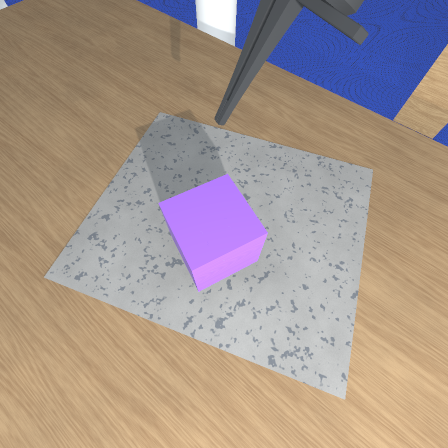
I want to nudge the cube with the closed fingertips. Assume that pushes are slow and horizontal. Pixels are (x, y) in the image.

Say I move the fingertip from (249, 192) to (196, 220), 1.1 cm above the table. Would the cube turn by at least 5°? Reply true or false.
true
